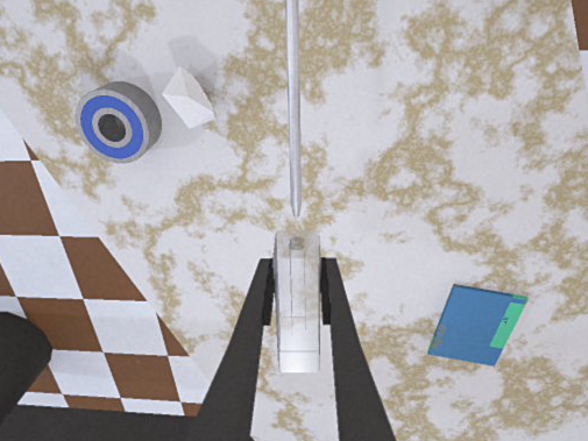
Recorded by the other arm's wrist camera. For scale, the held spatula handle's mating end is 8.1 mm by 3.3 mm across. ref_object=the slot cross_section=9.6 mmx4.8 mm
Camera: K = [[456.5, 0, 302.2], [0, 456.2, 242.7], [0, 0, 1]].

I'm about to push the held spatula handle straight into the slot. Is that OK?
Yes. It's lined up and straight, so guide it straight in.
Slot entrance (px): (297, 243)
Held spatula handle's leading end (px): (296, 213)
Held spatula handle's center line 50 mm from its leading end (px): (292, 37)
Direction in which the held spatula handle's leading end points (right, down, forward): [0.01, 0.89, 0.46]
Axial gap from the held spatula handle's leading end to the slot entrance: 10 mm
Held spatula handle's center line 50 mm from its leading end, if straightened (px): (292, 37)
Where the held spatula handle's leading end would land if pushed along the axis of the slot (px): (297, 243)
